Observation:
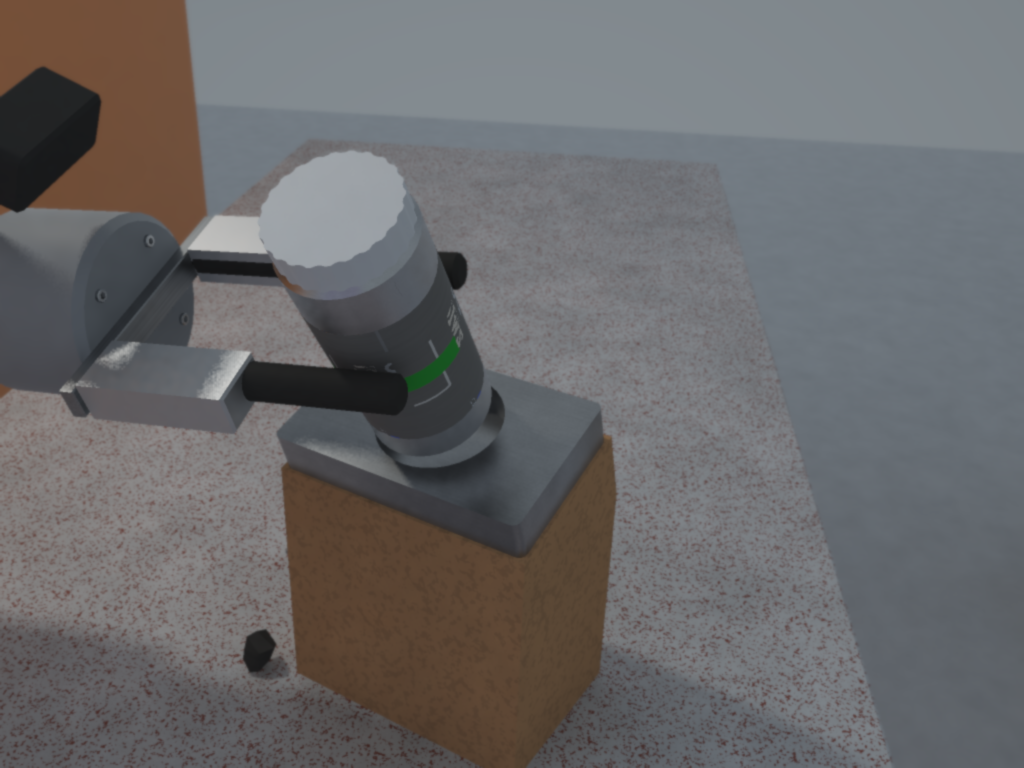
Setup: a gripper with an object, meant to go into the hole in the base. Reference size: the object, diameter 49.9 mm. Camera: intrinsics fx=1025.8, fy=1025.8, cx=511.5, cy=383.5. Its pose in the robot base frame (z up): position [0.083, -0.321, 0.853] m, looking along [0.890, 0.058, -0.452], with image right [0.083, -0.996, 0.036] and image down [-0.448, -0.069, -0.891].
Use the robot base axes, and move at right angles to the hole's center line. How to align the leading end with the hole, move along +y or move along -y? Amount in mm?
0.6 mm -y
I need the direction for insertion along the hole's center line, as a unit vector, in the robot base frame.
[0.28, -0.14, -0.95]
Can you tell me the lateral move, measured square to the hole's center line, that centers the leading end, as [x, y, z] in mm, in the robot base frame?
[3.7, -0.6, 1.2]
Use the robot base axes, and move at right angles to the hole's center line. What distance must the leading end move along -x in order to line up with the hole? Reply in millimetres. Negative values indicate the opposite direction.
-3.7
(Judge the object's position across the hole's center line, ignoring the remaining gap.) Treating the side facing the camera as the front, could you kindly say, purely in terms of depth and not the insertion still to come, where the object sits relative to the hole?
In front of it
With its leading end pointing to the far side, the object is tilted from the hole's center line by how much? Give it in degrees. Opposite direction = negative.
+13
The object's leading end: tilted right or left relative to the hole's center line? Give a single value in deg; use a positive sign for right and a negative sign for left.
+8
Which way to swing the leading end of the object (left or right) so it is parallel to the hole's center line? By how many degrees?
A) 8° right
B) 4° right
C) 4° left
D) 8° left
D
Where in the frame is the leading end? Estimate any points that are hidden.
(431, 403)
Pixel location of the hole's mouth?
(439, 418)
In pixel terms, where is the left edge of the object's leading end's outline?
(376, 421)
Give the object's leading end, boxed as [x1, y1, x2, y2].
[376, 356, 487, 454]
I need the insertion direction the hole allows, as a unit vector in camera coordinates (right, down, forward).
[0.13, 0.73, 0.67]
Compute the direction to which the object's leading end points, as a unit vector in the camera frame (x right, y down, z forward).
[0.20, 0.54, 0.82]
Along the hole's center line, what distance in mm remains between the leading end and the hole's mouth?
12.3 mm
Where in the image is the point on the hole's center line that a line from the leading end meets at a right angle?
(434, 397)
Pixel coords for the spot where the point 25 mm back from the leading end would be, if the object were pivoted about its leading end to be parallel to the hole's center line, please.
(419, 356)
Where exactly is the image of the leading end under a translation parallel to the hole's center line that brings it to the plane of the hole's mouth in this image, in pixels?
(436, 425)
